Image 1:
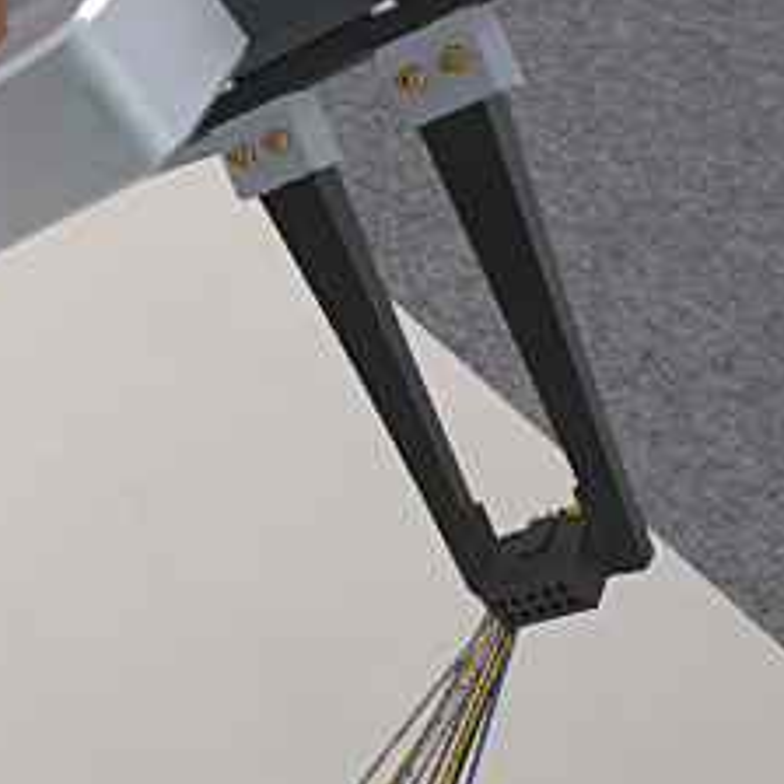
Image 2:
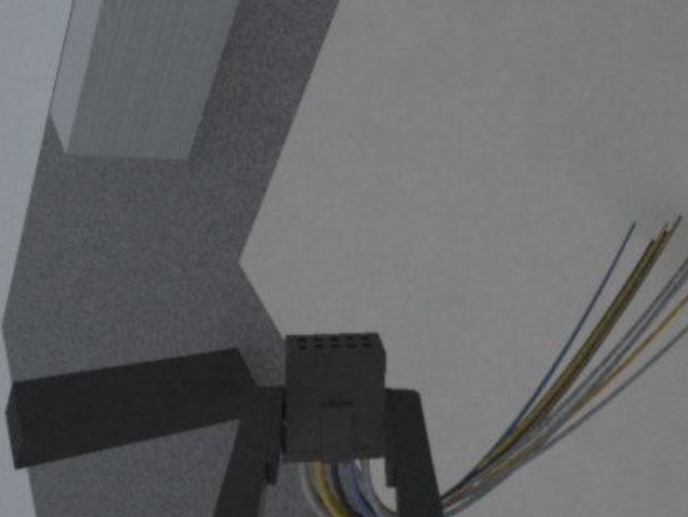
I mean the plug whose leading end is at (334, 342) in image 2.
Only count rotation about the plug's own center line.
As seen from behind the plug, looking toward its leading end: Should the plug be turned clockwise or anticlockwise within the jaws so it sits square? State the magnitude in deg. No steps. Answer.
8 degrees anticlockwise

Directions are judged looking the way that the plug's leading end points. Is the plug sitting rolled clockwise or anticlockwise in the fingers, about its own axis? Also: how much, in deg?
8 degrees clockwise

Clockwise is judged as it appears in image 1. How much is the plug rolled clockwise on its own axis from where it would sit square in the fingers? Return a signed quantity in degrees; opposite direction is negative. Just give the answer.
-8

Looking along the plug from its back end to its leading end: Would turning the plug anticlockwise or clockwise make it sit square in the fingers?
anticlockwise
